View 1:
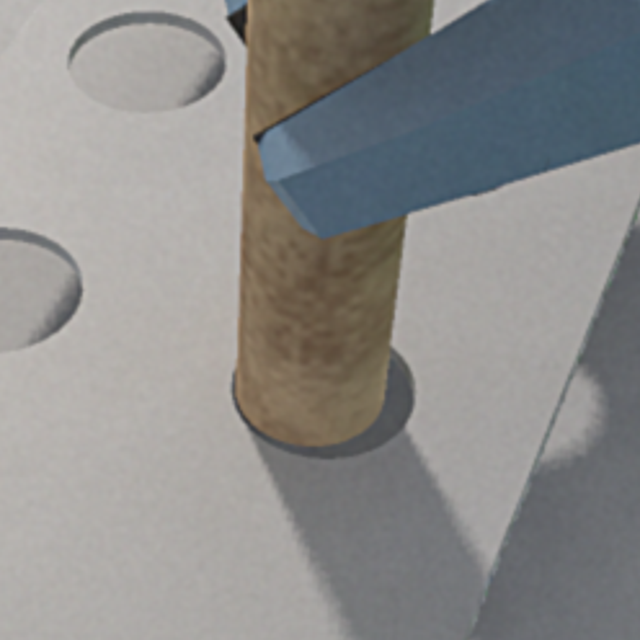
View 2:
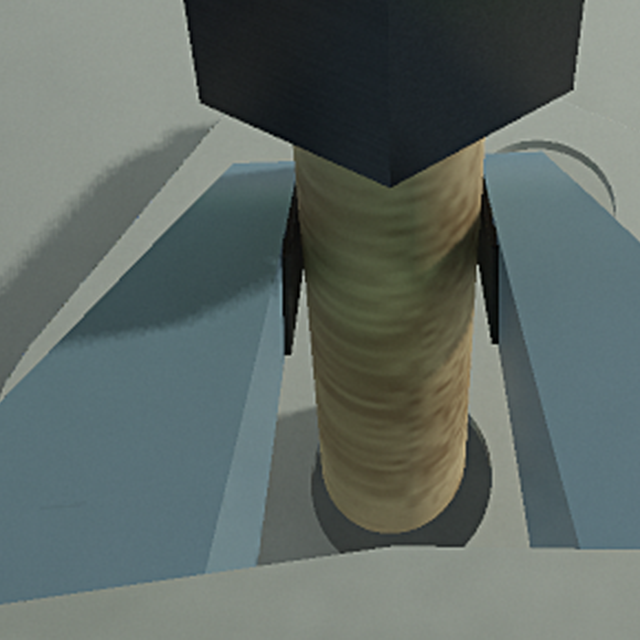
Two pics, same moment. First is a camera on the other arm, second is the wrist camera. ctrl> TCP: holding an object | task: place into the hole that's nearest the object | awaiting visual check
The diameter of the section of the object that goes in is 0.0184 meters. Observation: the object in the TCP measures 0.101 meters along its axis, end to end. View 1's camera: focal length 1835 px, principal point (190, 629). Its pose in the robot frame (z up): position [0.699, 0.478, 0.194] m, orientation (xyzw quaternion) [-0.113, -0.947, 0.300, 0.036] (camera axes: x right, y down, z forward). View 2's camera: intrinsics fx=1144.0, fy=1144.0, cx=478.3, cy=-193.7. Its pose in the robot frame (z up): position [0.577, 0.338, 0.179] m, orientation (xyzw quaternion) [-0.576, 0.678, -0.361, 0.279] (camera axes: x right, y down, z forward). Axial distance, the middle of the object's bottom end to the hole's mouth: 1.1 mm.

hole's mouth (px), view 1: (323, 388)
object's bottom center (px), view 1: (310, 389)
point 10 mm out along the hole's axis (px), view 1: (328, 331)
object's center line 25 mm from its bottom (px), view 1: (322, 238)
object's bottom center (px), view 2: (393, 454)
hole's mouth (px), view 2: (402, 474)
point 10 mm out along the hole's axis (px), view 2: (401, 435)
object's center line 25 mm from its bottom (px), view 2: (392, 351)
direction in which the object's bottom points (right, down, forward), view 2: [-0.04, 0.81, 0.58]
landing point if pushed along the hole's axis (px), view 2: (393, 458)
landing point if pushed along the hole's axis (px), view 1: (309, 395)
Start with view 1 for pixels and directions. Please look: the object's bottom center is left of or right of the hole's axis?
left
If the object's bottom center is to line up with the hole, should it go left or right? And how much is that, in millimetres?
2 mm right
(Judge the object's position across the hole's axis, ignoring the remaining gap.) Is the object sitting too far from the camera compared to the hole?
No
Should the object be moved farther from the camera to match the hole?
Yes
